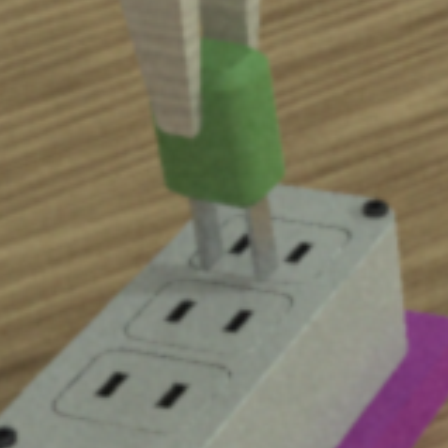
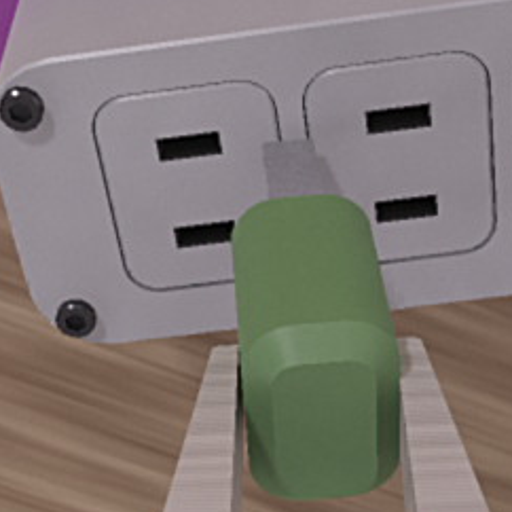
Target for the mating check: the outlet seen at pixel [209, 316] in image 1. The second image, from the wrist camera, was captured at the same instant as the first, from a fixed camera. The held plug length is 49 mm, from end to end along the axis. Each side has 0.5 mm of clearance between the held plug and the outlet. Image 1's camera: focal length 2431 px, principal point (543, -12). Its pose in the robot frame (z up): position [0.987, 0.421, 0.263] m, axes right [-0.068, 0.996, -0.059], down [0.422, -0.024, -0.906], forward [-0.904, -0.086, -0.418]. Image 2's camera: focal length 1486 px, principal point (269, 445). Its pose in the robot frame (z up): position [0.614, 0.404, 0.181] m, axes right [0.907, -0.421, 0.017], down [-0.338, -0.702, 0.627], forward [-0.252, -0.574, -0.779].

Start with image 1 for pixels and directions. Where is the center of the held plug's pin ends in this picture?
(240, 270)

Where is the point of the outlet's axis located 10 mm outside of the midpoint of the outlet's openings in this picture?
(203, 271)

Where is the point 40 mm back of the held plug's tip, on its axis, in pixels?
(211, 94)

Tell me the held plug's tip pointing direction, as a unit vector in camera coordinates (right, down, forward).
[0.08, 0.89, 0.45]

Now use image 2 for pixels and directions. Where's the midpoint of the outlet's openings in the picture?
(402, 164)

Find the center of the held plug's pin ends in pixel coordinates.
(290, 190)

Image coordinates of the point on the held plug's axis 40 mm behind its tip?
(317, 378)

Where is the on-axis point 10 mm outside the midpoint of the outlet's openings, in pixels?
(409, 204)

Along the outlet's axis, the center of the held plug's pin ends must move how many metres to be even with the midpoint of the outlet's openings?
0.002 m

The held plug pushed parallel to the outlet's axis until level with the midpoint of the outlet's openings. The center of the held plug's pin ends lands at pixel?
(289, 183)

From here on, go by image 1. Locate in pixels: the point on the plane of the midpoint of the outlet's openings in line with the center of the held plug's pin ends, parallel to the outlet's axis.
(241, 277)

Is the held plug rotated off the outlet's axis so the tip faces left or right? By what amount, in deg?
right, 2°

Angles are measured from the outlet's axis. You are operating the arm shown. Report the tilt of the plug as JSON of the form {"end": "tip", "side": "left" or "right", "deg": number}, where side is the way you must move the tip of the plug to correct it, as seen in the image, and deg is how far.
{"end": "tip", "side": "left", "deg": 2}

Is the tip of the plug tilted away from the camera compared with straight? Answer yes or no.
yes

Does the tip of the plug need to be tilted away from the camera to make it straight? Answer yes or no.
no

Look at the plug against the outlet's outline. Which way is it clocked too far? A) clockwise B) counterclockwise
A

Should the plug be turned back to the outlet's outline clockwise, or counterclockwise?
counterclockwise

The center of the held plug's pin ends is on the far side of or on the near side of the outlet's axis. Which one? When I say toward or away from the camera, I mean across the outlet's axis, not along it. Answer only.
far side

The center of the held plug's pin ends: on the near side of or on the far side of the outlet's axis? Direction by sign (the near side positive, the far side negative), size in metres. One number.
-0.013

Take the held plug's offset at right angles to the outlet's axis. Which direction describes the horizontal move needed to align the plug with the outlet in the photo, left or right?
Left

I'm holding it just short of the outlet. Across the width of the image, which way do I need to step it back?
To the left.

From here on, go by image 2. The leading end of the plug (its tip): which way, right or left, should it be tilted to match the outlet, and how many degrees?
Right, 3°

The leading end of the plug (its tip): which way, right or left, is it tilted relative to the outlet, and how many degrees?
Left, 3°
